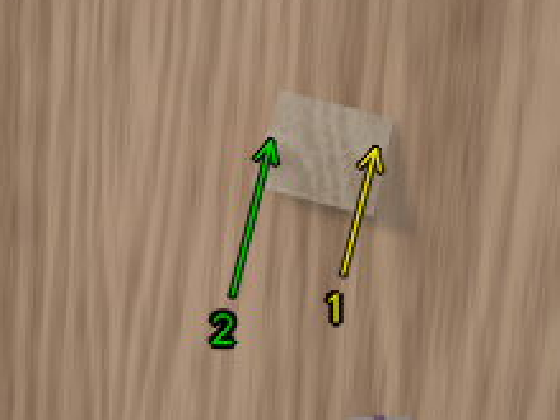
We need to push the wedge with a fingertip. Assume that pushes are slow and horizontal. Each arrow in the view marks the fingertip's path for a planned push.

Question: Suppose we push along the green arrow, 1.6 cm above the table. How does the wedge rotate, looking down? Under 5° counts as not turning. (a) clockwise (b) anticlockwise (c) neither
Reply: a
